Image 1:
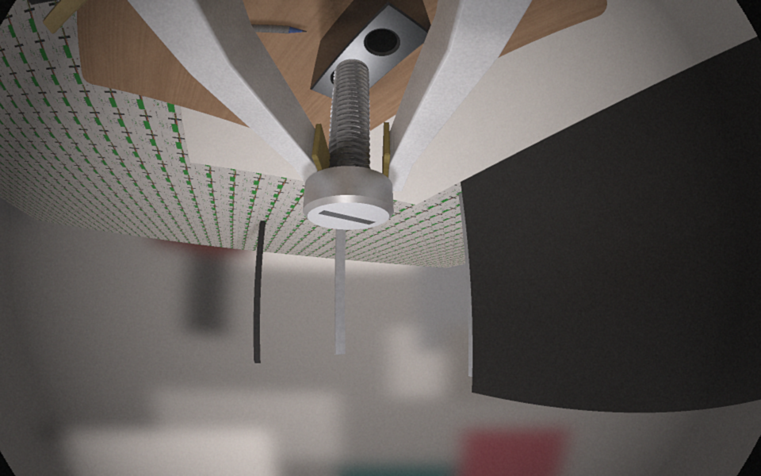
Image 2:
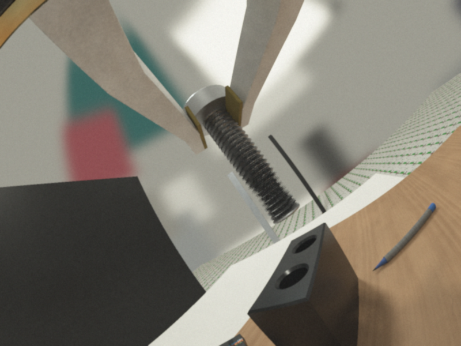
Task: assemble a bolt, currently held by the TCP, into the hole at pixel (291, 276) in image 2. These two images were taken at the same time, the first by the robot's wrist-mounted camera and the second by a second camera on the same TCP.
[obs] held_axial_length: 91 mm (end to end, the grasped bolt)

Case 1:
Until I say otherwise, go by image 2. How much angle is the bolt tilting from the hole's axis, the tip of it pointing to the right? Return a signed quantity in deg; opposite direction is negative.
0.9
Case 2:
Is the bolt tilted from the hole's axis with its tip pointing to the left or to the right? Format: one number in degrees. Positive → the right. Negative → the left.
0.9
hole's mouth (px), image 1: (382, 42)
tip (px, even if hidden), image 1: (351, 70)
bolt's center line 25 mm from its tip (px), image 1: (350, 100)
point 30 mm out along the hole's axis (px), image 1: (383, 69)
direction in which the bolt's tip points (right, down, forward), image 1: [-0.03, -0.97, 0.25]
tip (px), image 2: (287, 214)
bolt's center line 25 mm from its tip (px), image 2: (262, 180)
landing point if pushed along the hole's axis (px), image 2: (316, 258)
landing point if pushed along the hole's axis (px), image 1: (354, 40)
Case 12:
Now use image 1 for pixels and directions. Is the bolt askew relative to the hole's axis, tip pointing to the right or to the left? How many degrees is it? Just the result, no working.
0.9° left
